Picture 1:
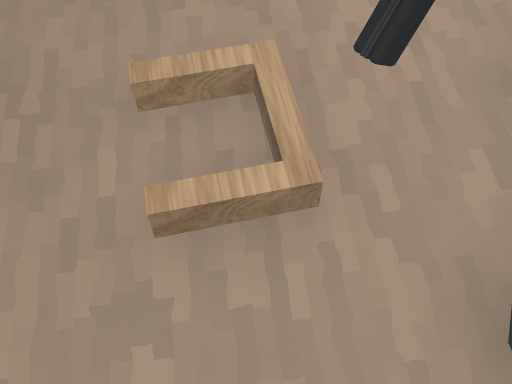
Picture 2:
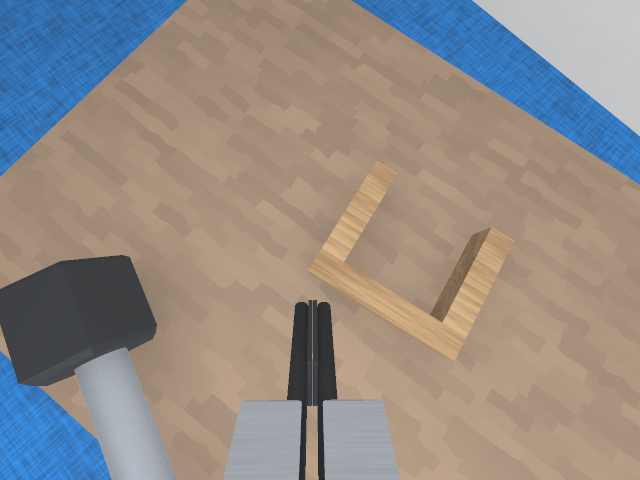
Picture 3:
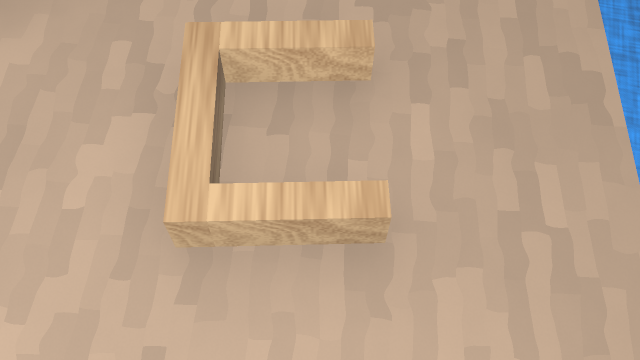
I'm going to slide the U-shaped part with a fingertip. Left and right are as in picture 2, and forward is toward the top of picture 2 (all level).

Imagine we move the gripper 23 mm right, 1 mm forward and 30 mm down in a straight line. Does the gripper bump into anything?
No.
